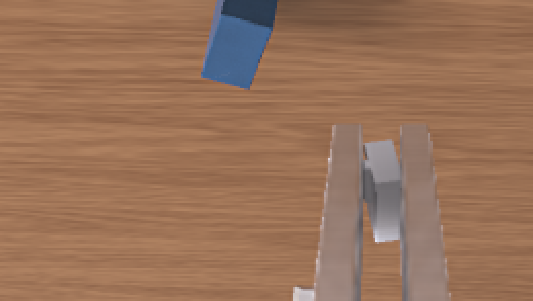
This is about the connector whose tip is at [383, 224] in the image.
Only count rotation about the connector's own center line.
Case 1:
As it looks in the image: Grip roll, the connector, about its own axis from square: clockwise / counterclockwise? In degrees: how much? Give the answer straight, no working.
11 degrees counterclockwise
